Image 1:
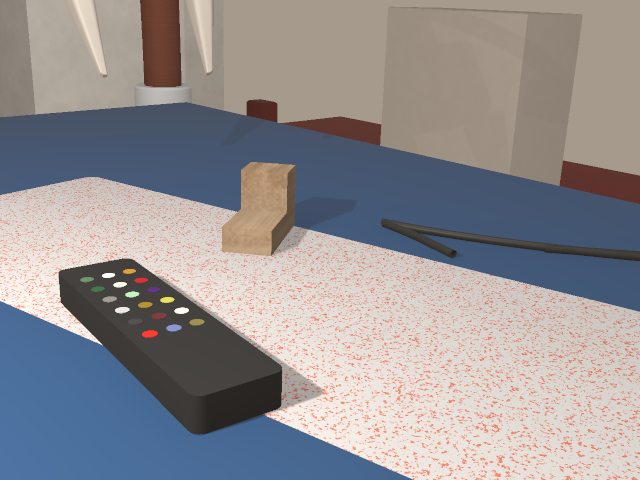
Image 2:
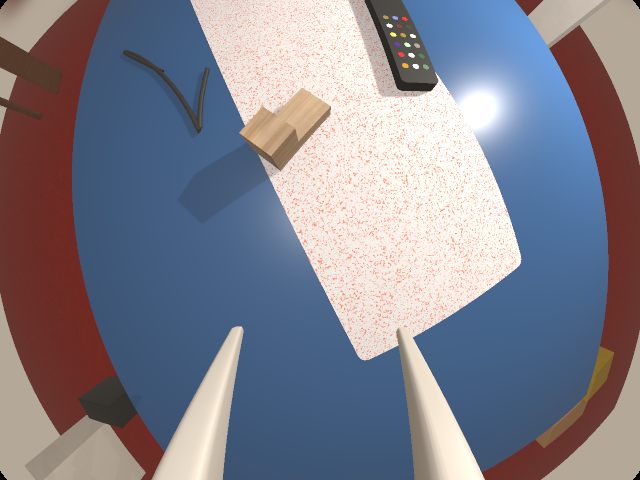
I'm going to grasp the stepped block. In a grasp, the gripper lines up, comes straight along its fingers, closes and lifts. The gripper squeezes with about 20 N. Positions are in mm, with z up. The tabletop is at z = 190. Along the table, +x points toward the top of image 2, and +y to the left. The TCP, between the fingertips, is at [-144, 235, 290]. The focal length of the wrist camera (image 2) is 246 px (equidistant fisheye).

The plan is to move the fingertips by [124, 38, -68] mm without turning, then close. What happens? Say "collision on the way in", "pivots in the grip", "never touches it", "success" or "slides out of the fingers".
slides out of the fingers
